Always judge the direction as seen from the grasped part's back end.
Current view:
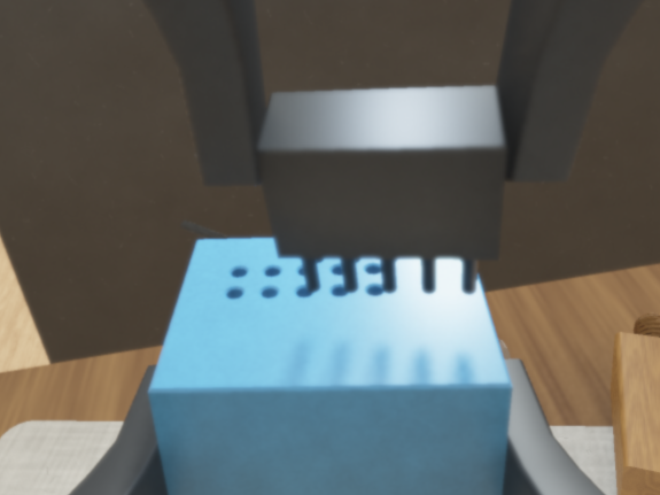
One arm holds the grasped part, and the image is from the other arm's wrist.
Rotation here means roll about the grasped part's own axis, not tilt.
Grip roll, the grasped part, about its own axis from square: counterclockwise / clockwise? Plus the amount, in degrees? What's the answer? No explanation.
clockwise, 5 deg
